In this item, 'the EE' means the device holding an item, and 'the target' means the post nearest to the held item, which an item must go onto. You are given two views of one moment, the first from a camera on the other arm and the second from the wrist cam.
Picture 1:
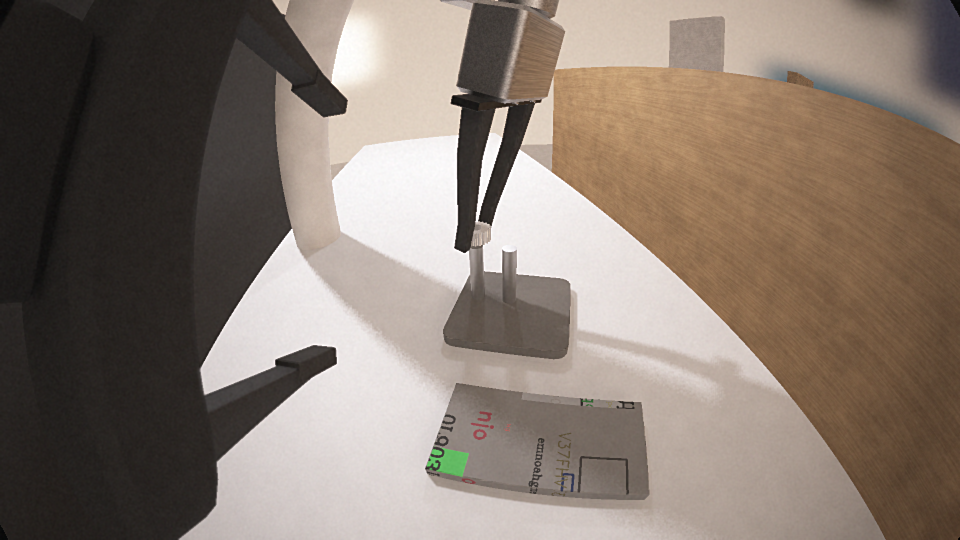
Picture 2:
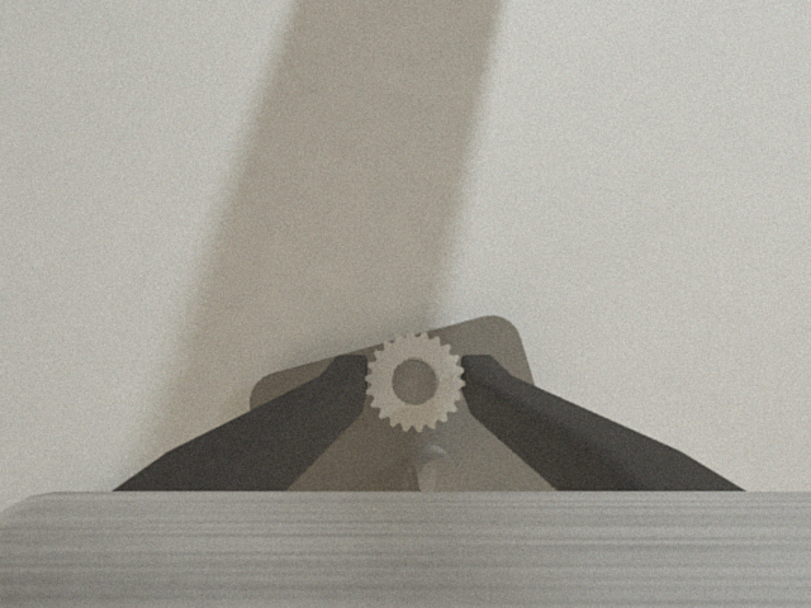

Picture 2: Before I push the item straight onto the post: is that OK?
Yes. It's lined up and straight, so slide it straight on.

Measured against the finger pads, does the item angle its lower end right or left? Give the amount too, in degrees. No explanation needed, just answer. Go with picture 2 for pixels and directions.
0°

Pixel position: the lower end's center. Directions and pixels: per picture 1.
(475, 239)

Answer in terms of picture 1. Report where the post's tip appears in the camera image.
(475, 245)

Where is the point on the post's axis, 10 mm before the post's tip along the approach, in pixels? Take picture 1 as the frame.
(475, 235)

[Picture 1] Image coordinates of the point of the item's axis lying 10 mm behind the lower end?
(474, 229)

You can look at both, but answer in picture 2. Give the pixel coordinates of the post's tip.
(413, 382)

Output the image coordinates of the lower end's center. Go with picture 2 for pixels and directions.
(414, 381)

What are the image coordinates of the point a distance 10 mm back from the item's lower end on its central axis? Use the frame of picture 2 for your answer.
(415, 381)

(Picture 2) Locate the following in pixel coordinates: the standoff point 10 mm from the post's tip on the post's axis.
(414, 381)

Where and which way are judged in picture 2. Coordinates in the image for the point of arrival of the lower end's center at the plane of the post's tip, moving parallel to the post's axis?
(413, 382)

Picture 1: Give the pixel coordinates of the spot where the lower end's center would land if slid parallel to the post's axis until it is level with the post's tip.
(475, 245)
